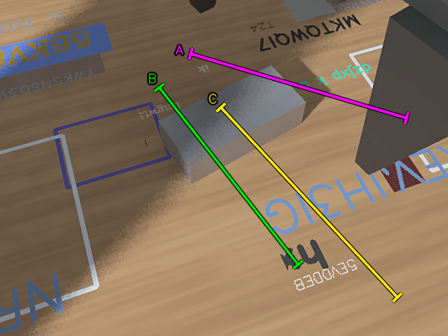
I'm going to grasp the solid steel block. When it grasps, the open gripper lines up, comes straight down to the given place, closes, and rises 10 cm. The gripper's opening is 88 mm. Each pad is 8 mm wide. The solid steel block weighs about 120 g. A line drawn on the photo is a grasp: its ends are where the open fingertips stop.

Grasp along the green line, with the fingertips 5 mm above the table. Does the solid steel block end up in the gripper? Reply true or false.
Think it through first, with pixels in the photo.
Open fingertips: [159, 87] and [298, 264]
Way in: clear.
The fingers overlap it by 8 mm from their tips.
Width at the pads: 24 mm
Once gripped, the pads press on it about 10° from head-on.
Weight: about 120 g
Center of mass: [232, 122], 14 mm horizontally from the middle of where it's gripped
The pads can hold that.
Answer: true
